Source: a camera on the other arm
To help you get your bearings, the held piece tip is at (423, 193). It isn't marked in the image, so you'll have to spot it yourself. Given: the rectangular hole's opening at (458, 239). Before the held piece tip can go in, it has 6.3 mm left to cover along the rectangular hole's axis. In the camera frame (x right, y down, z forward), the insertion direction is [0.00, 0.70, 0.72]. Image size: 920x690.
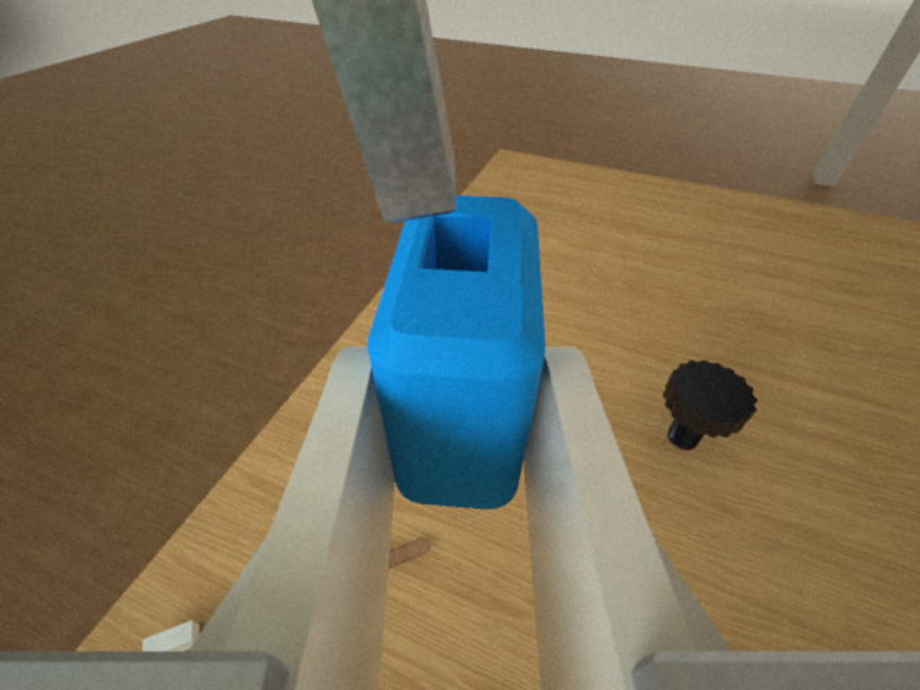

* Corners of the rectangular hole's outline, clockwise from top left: (434, 213), (491, 216), (487, 270), (421, 266)
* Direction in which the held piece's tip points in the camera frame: [0.17, 0.68, 0.72]
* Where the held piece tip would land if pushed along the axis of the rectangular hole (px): (426, 250)
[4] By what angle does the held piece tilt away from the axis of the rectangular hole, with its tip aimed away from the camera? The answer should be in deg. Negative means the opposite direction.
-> 0
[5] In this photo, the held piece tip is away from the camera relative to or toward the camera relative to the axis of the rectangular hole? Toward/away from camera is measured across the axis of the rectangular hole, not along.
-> Toward
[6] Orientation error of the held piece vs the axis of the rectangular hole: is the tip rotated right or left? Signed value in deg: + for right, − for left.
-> 10
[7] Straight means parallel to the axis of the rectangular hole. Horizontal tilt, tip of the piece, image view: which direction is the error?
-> Right
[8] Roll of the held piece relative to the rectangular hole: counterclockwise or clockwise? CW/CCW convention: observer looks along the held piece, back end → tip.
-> Counterclockwise
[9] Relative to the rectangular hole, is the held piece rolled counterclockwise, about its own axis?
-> Yes
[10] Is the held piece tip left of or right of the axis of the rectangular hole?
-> Left
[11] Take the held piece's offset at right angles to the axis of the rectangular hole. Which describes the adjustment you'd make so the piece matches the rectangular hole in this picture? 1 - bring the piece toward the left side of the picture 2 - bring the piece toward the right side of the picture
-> 2
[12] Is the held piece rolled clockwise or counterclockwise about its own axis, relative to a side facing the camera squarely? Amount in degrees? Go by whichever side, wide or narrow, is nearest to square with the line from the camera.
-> Clockwise, 9°
